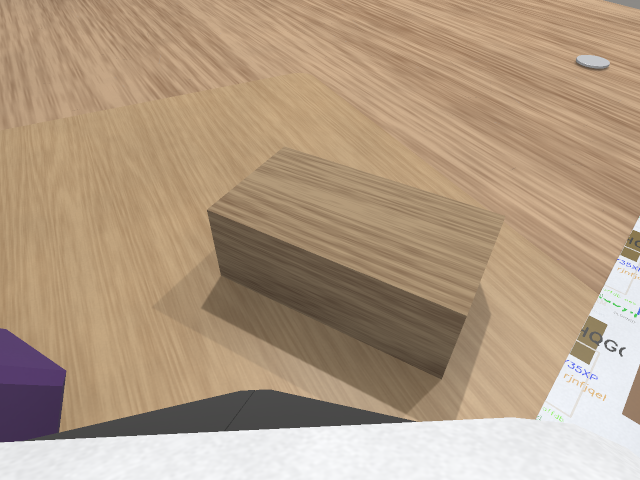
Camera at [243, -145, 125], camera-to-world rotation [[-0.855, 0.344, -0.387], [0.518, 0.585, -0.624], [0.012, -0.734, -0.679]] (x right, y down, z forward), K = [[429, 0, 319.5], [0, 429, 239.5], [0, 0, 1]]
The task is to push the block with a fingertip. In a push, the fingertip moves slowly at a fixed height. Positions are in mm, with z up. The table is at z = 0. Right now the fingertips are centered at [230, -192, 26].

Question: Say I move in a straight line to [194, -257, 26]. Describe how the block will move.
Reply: It slides, and turns clockwise by about 25° (seen from above).

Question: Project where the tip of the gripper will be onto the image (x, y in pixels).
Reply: [271, 211]

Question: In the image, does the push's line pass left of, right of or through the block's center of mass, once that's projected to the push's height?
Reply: Left of it
